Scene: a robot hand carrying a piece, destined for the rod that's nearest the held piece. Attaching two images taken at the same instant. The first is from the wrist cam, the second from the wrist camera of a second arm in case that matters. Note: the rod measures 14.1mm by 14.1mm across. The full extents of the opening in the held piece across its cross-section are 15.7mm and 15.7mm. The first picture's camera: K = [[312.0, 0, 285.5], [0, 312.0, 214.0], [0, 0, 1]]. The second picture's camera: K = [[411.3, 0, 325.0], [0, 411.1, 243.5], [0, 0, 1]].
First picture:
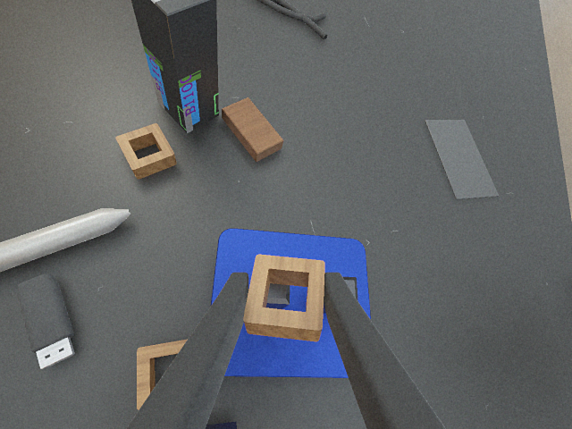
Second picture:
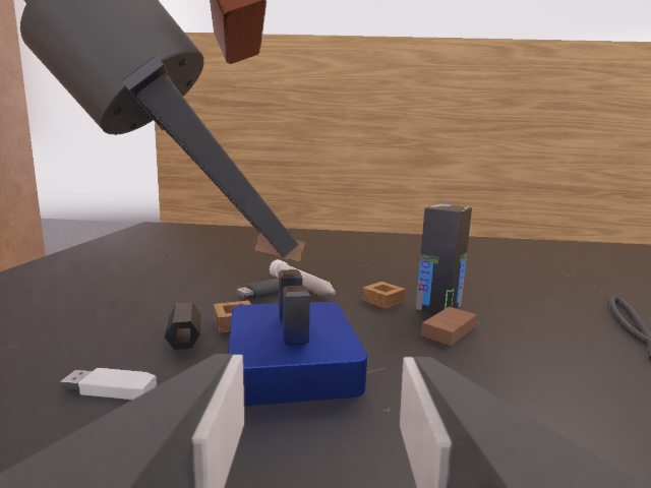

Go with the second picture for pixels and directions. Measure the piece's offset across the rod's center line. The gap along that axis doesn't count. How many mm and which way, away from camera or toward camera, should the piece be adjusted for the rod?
3.8 mm away from the camera.
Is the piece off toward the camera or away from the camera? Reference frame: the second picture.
toward the camera
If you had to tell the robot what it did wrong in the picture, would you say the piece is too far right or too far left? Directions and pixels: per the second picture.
I'd say it's too far left.
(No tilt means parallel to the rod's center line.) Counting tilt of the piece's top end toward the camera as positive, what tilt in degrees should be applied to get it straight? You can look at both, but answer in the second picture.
12.1°
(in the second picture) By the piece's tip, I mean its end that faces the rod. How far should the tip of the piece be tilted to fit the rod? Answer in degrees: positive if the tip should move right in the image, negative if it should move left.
+14.5°
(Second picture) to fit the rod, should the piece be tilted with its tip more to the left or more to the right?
right
